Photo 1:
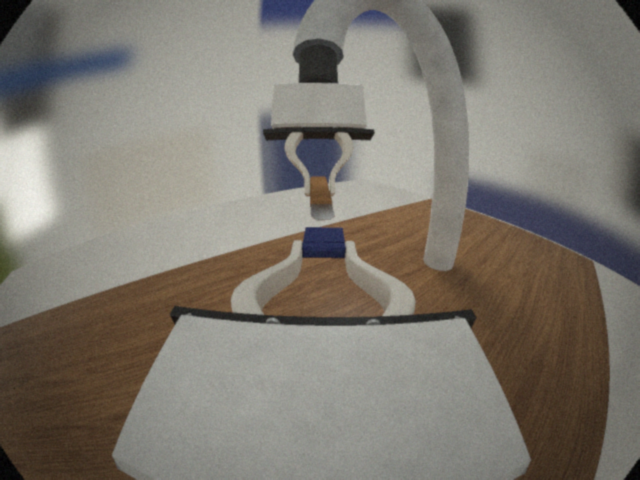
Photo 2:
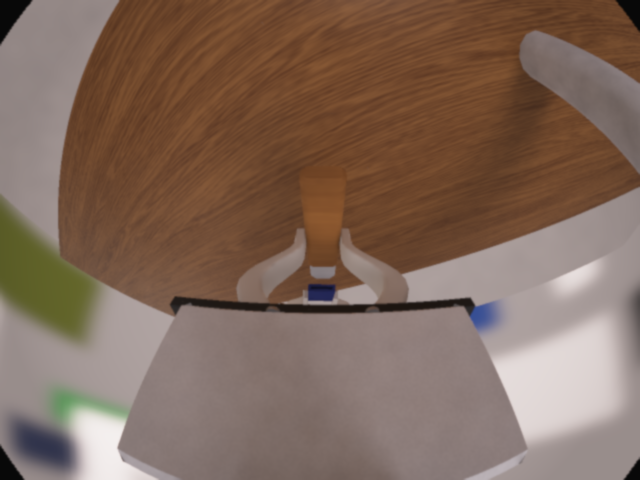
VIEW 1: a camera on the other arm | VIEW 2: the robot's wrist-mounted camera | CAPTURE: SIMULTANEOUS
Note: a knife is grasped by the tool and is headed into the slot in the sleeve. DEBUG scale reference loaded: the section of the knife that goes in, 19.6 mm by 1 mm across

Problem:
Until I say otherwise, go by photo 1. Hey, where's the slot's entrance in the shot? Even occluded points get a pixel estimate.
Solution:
[324, 232]
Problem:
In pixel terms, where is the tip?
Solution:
[323, 219]
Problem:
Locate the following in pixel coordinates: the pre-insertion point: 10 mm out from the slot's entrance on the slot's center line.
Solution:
[324, 226]
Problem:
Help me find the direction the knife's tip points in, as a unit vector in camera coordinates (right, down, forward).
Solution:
[0.06, 0.51, -0.86]
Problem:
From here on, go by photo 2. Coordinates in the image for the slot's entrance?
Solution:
[321, 287]
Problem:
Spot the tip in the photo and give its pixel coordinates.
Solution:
[322, 278]
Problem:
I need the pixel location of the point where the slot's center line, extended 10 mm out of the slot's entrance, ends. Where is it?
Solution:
[322, 283]
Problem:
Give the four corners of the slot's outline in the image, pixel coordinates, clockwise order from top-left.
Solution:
[310, 286], [333, 286], [333, 289], [310, 288]
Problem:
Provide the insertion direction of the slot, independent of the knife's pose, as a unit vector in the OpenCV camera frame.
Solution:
[-0.07, 0.53, 0.84]
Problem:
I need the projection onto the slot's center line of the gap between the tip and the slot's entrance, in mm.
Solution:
22 mm
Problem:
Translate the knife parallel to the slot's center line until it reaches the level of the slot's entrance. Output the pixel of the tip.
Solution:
[321, 287]
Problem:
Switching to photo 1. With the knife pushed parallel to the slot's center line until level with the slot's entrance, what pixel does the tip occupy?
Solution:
[323, 232]
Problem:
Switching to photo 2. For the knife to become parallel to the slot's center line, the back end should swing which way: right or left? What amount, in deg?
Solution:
right, 3°
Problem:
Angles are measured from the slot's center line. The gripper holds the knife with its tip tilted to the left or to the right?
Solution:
The tip is tilted to the right.
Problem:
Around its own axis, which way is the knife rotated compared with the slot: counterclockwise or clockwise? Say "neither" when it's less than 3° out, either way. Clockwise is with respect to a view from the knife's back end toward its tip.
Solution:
neither
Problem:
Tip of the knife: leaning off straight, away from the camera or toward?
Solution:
Away
